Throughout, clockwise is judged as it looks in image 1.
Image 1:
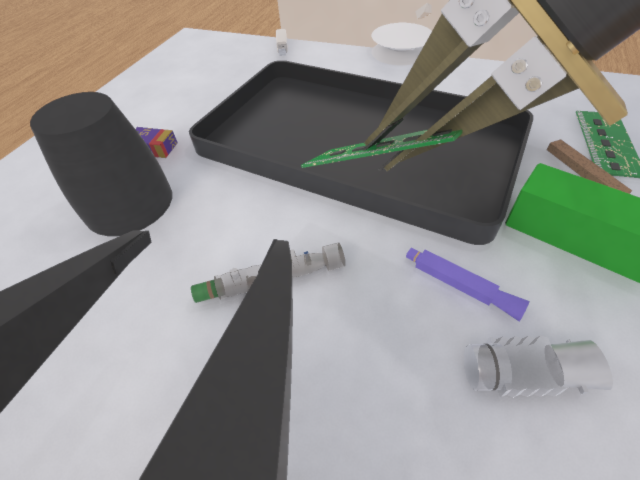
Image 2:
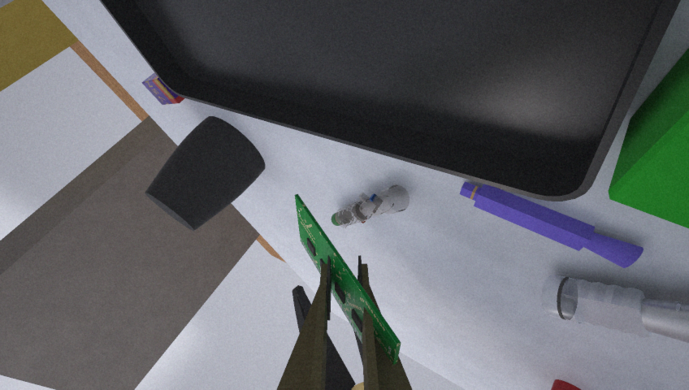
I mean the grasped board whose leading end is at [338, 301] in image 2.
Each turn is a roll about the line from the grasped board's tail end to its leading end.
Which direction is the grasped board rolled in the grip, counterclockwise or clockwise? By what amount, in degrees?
clockwise, 29°
